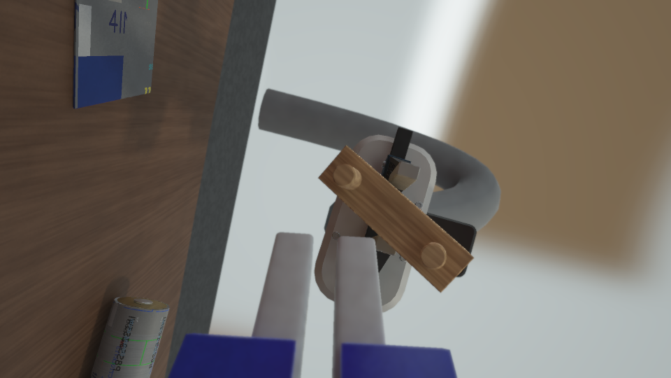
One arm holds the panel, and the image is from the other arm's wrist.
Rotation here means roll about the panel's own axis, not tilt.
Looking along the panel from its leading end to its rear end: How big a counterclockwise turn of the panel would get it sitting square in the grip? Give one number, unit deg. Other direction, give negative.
26
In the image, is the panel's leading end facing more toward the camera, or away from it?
toward
